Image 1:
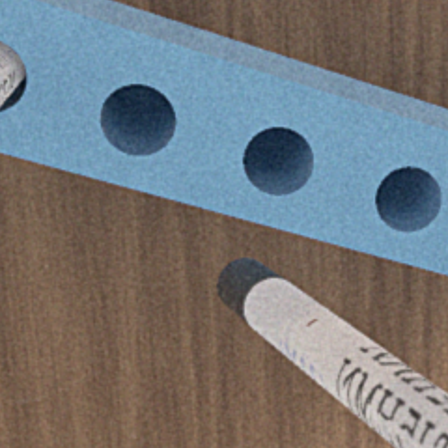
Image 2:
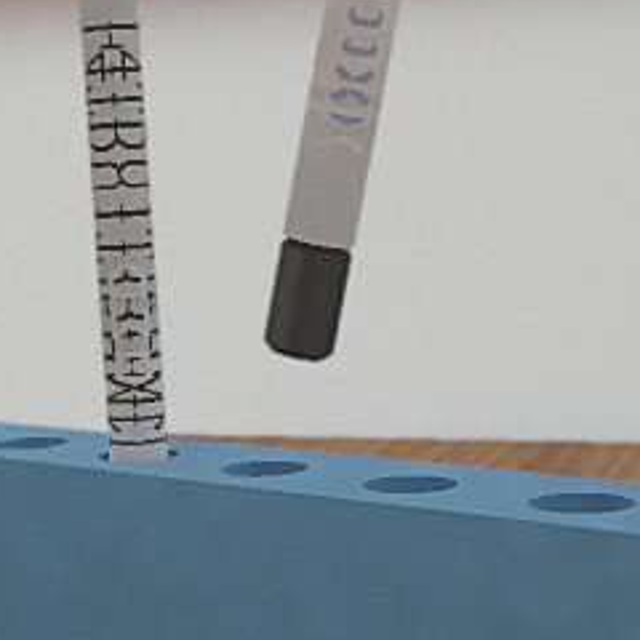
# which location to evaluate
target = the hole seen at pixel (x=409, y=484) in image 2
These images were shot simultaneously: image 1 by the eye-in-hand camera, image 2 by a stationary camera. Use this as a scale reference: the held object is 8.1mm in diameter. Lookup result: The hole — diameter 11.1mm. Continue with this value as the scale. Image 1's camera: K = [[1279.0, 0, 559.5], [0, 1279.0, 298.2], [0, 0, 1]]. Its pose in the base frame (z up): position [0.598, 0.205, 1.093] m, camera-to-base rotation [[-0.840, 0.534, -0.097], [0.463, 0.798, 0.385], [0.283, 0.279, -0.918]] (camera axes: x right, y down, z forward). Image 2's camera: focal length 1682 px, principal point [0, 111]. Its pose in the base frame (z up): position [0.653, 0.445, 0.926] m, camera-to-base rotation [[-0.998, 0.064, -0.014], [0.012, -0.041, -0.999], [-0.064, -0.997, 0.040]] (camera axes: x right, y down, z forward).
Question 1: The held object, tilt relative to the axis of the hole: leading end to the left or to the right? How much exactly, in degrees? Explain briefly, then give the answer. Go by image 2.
Leading end at [296, 354]
30 mm back along its center line: [345, 93]
If it were straight, that would be at [278, 89]
The difference has a component of 67.8 px to the right
At about 9.05 px/mm, that's 67.8 / 9.05 = 7.5 mm
Its back end leans asin(7.5 / 30) = 14° that way, so its leading end points to the left
=> 14 degrees left
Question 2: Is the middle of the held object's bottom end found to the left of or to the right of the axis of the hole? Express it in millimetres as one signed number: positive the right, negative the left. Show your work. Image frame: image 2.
Leading end at [296, 354], hole at [409, 484]
Gap along the axis ≈ 17.2 mm
Pushed straight in, it lands at [307, 507]
Its miss has a component of 103.1 px to the left
Scale that way ≈ 8.85 px/mm
Offset = 103.1 / 8.85 = 11.6 mm
=> -11.6
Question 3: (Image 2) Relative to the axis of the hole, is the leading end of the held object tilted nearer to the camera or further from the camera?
Further
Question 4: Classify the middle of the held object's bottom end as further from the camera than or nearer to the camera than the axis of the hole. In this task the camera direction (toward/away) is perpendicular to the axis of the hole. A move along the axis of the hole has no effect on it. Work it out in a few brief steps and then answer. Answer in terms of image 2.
Leading end at [296, 354], hole at [409, 484]
Gap along the axis ≈ 17.2 mm
Pushed straight in, it lands at [307, 507]
Its miss has a component of 20.2 px nearer to the camera
Scale that way ≈ 1.71 px/mm
Offset = 20.2 / 1.71 = 11.8 mm
=> Nearer
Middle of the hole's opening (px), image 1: [278, 161]
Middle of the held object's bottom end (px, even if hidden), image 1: [241, 282]
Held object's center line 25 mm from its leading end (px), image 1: [302, 329]
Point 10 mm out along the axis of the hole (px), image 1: [284, 173]
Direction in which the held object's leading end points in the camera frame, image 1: [-0.53, -0.26, 0.81]
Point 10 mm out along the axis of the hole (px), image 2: [403, 399]
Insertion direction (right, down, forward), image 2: [0.06, 1.00, -0.04]
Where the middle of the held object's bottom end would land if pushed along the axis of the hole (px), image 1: [235, 254]
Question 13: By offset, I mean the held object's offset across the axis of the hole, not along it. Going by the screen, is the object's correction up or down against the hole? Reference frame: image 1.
The correction is up on the screen.
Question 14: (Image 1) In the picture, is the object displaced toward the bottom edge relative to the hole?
Yes
